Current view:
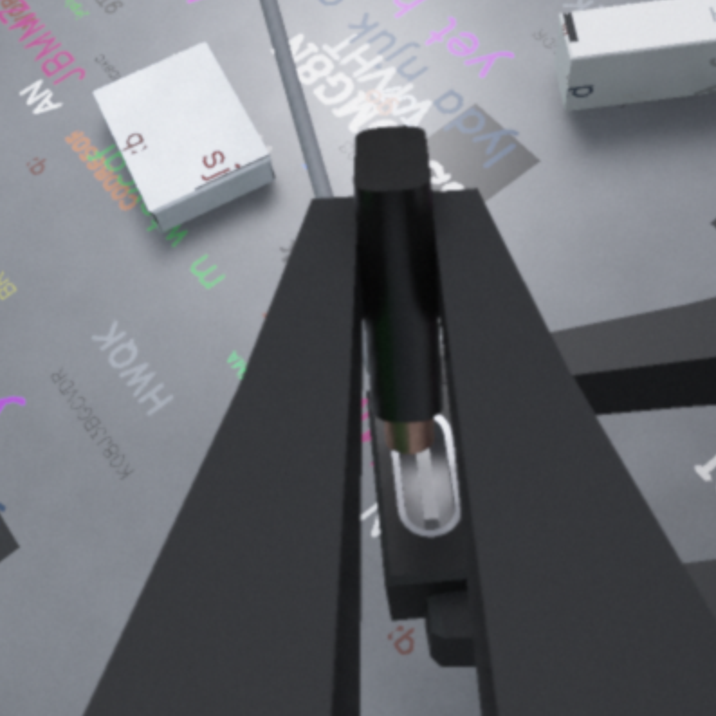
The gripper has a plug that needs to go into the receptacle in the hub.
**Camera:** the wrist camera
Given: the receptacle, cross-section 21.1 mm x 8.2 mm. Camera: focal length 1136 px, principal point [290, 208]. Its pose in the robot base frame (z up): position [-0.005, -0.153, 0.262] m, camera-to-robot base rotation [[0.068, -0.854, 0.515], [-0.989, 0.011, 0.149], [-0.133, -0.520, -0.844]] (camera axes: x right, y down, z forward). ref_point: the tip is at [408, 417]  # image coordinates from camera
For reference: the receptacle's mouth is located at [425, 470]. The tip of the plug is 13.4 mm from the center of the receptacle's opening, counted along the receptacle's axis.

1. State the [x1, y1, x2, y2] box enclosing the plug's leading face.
[384, 382, 434, 455]
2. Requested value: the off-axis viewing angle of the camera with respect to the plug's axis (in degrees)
56.1°
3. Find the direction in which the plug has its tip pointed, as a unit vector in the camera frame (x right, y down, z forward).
[0.10, 0.92, 0.39]
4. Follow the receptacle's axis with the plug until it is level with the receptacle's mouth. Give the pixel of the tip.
[413, 457]
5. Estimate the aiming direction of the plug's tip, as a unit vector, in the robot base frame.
[-0.57, -0.03, -0.82]
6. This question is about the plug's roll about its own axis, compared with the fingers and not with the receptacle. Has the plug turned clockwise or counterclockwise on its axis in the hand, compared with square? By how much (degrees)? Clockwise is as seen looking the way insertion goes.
0.0°
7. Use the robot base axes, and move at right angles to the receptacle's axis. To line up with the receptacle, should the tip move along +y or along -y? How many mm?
-y, 2.0 mm
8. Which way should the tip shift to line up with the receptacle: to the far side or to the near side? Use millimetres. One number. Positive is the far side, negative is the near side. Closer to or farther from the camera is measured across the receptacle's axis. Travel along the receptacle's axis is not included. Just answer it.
-2.6
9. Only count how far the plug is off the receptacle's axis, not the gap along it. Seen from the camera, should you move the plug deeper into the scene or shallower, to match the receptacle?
Shallower
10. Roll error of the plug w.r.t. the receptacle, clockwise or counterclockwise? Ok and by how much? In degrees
Clockwise, 3.0°
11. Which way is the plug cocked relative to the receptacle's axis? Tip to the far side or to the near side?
Near side
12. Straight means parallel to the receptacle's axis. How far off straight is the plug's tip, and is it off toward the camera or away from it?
26.3°, toward the camera
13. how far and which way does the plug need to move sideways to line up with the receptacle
1.8 mm right
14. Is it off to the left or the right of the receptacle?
left
